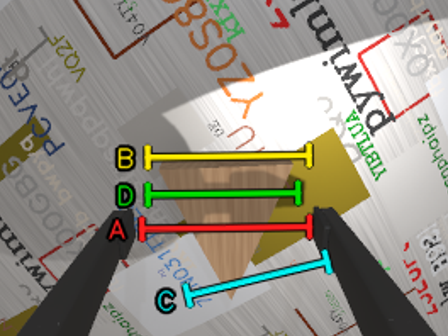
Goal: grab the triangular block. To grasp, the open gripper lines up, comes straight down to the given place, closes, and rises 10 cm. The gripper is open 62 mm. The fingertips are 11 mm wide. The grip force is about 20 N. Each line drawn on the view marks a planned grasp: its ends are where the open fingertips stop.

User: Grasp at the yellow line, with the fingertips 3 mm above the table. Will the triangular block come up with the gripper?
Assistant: Yes.
